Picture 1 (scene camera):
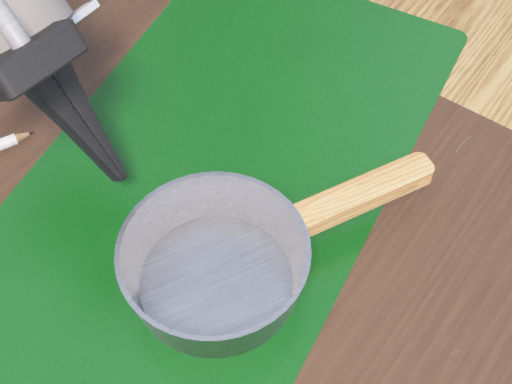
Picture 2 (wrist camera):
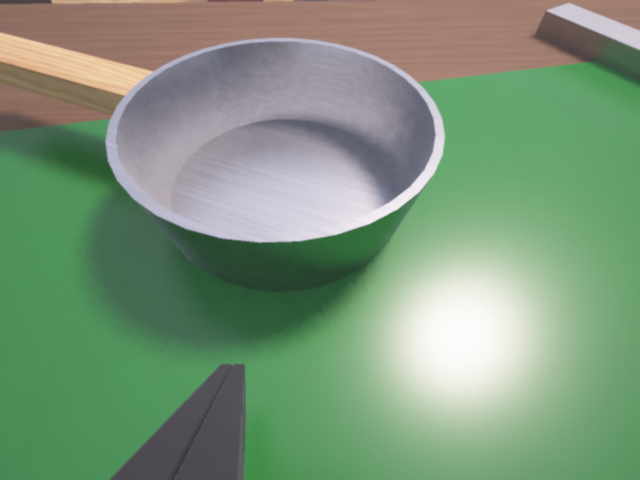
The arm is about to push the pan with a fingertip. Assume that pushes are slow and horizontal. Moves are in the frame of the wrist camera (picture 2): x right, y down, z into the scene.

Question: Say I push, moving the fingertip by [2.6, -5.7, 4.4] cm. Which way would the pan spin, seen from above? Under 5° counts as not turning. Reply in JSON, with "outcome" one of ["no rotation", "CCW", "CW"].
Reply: {"outcome": "CCW"}

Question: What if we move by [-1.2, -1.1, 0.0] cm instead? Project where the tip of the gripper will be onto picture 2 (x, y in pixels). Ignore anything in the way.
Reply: [192, 352]

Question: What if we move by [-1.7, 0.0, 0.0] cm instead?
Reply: [175, 390]

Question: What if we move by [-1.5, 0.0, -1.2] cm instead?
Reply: [163, 411]

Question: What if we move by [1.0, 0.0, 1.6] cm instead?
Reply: [276, 370]

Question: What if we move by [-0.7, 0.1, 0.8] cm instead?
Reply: [217, 381]
